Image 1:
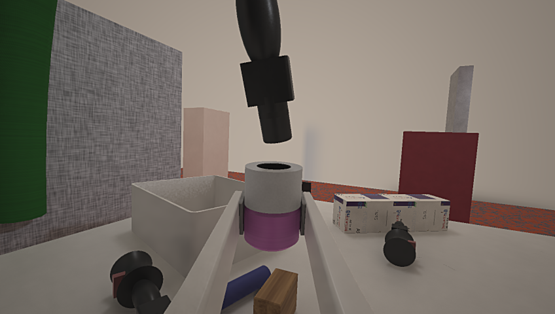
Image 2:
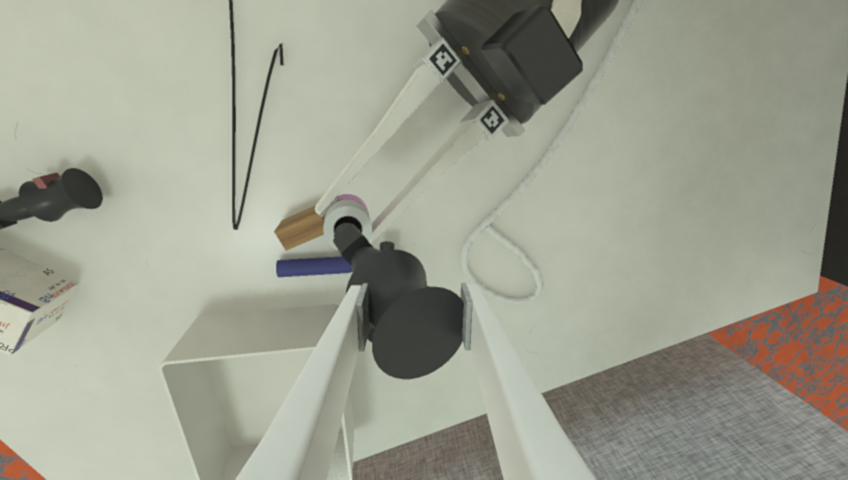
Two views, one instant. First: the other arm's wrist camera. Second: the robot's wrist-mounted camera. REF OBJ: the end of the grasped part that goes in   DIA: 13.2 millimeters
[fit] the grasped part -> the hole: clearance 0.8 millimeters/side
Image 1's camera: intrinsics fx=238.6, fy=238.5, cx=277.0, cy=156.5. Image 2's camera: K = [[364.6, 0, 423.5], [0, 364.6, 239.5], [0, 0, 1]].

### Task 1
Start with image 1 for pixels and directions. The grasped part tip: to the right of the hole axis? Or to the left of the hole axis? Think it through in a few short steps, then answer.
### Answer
Tip at (277, 139), hole at (273, 166)
Gap along the axis ≈ 12.1 mm
Pushed straight in, it lands at (276, 166)
Its miss has a component of 3.0 px to the right
Scale that way ≈ 2.18 px/mm
Offset = 3.0 / 2.18 = 1.4 mm
Answer: Right

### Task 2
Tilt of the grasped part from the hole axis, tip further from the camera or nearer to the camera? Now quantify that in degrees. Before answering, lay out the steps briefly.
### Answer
If it were straight, the grasped part would be seen about 85° from end-on
It's seen about 77° from end-on
Its tail end leans 85 - 77 = 8° nearer to the camera, so its tip points further from the camera
Answer: 8 degrees further
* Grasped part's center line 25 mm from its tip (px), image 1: (268, 82)
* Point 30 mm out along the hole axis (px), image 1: (276, 99)
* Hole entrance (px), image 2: (348, 229)
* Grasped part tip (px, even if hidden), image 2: (346, 234)
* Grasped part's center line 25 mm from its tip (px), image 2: (359, 251)
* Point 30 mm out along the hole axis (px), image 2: (348, 247)
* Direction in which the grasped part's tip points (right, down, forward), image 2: [-0.42, -0.33, 0.85]
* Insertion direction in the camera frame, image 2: [-0.20, -0.32, 0.93]
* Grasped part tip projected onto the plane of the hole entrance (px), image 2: (346, 227)
